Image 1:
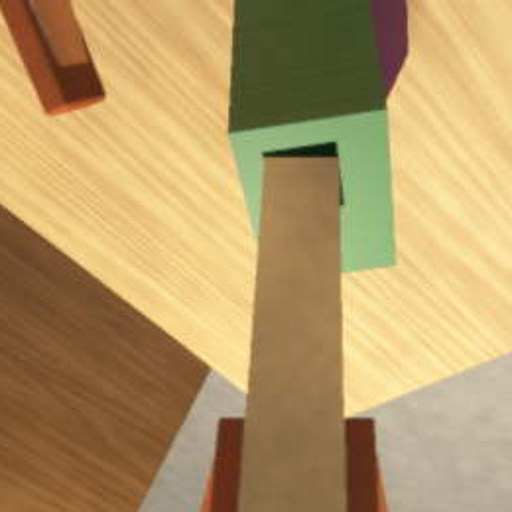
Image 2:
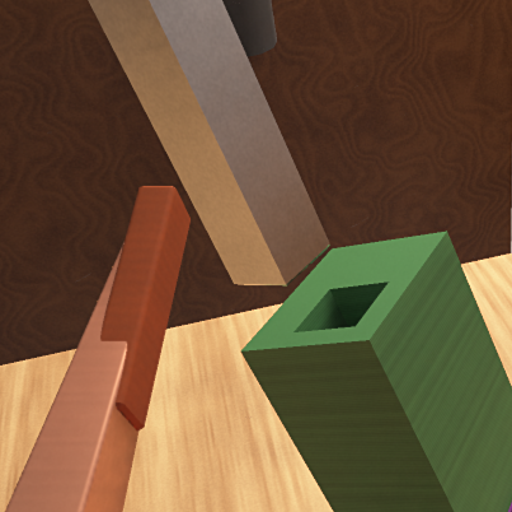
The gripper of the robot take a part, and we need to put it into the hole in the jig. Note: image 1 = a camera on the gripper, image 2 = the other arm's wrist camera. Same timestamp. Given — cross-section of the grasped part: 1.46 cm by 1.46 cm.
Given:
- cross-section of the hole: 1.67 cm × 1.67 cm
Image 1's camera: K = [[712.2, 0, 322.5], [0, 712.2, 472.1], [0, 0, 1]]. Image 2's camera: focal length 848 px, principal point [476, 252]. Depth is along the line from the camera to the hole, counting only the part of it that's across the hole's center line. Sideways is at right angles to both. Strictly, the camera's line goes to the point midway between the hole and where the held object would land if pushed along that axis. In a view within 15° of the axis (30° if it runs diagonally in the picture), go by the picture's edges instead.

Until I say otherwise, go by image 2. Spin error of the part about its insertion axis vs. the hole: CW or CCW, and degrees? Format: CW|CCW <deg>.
CW 7.6

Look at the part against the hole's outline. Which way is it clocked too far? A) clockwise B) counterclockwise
A

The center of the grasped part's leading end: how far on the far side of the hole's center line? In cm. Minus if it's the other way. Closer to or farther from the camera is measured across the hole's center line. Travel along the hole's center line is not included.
-0.67

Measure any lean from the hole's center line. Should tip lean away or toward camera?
toward

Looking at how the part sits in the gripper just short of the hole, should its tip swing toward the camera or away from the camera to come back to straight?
Its tip should swing 1.8° toward the camera.

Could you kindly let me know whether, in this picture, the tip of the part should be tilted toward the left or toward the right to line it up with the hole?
The tip should be tilted toward the right.
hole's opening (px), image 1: [304, 180]
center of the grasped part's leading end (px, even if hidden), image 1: [302, 188]
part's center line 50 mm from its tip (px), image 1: [298, 374]
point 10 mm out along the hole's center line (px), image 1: [306, 207]
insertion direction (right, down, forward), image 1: [-0.05, -0.83, 0.55]
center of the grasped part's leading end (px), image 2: [284, 267]
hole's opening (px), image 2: [341, 306]
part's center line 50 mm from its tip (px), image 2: [171, 30]
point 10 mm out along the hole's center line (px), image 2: [322, 269]
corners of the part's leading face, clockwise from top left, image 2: [241, 284], [281, 250], [326, 249], [287, 285]
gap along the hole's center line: 1.69 cm
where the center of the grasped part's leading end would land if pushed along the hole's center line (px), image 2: [318, 333]
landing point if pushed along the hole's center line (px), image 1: [300, 140]

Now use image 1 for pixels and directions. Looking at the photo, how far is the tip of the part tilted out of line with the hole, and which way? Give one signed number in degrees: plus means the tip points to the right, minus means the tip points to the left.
2.6°

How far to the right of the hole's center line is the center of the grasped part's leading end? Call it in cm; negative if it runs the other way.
-0.06

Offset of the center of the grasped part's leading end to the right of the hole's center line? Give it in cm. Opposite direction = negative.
-0.06

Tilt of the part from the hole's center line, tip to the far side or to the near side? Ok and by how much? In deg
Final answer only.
near side, 0.3°

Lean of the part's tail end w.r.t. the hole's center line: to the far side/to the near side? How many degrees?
far side, 0.3°
